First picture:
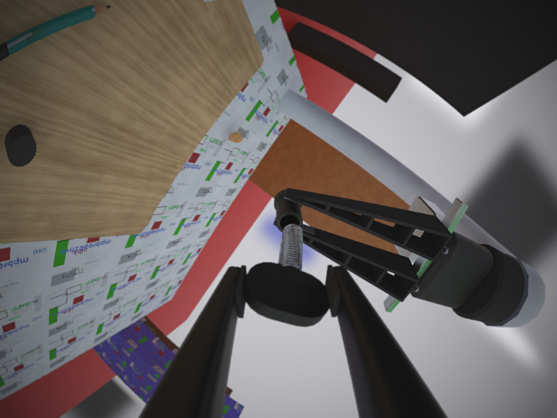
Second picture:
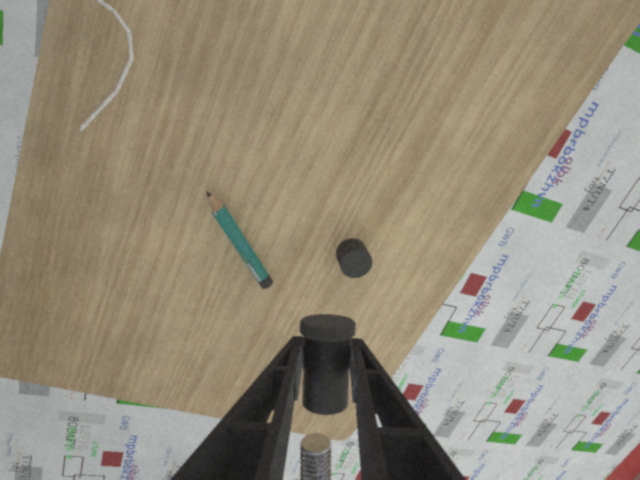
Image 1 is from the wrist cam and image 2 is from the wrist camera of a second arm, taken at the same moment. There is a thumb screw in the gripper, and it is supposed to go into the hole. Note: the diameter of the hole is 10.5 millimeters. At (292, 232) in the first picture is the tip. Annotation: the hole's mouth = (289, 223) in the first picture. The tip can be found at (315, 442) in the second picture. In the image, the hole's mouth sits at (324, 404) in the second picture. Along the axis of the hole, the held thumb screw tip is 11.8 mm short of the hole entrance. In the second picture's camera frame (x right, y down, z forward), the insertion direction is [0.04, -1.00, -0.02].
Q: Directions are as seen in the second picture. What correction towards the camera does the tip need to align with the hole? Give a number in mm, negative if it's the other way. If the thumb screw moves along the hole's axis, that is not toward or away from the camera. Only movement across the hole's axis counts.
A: 0
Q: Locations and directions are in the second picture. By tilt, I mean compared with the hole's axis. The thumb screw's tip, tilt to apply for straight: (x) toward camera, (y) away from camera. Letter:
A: y
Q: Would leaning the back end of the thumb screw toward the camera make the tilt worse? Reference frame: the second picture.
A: No
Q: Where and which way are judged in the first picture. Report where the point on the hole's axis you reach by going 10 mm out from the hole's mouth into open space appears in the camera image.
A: (290, 233)
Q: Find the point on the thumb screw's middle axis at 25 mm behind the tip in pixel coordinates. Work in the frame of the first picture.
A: (289, 265)
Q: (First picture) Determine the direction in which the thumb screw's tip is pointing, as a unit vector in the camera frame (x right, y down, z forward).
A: [0.09, -0.46, 0.88]
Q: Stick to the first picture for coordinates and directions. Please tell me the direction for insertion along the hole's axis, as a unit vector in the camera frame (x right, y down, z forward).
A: [0.00, -0.47, 0.88]
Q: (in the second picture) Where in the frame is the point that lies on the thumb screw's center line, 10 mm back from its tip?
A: (315, 472)
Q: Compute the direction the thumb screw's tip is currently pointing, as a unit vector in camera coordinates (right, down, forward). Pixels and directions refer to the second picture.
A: [0.01, -0.99, -0.11]
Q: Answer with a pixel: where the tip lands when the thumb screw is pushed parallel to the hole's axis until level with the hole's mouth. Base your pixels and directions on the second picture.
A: (317, 404)
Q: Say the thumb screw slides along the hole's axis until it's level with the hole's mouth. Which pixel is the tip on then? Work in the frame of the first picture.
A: (291, 219)
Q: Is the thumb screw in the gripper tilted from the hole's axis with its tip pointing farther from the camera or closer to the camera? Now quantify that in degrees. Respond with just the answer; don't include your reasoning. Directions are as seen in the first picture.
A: 0.9 deg farther
